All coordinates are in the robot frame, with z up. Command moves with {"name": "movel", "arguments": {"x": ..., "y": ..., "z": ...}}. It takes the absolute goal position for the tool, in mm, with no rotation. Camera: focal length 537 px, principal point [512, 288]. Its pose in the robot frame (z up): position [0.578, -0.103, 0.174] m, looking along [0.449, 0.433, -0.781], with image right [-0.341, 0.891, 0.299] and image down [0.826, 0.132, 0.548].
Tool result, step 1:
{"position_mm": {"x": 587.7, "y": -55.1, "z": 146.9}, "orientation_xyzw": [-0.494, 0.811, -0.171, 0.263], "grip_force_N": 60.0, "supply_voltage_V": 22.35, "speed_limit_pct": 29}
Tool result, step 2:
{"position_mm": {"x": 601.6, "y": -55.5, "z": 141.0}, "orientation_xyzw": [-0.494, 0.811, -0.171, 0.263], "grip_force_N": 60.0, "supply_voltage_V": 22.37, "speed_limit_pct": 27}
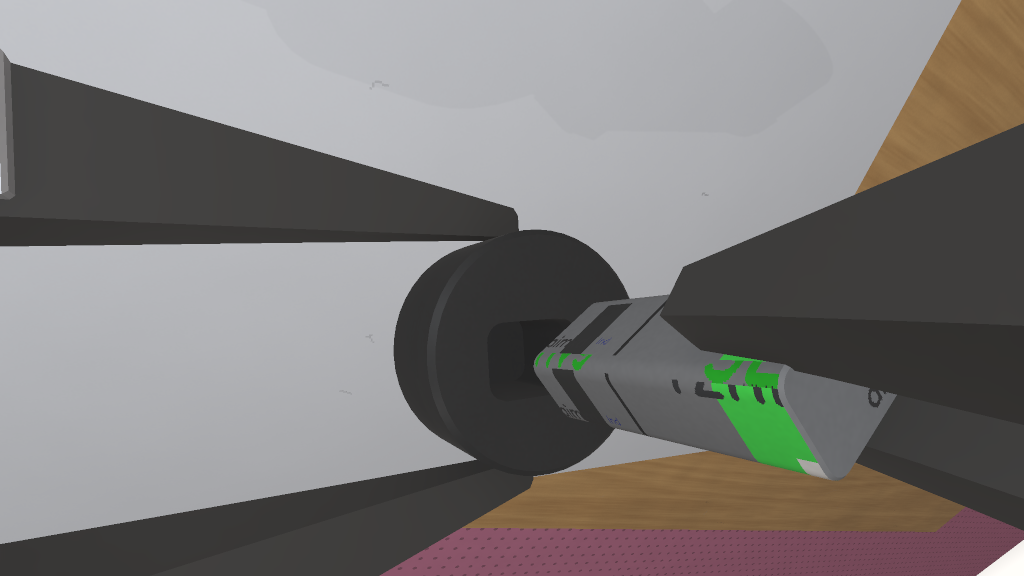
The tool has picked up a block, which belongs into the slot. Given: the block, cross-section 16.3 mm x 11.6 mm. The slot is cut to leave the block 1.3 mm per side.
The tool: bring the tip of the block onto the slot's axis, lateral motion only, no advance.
{"name": "movel", "arguments": {"x": 602.5, "y": -53.9, "z": 141.6}}

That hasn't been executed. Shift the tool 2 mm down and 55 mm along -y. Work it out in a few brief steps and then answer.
Now at {"x": 601.6, "y": -55.5, "z": 141.0}
Move by {"x": 0.0, "y": -55.0, "z": -2.0}
x: 601.6 + 0.0 = 601.6
y: -55.5 - 55.0 = -110.5
z: 141.0 - 2.0 = 139.0
=> {"name": "movel", "arguments": {"x": 601.6, "y": -110.5, "z": 139.0}}

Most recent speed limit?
27%
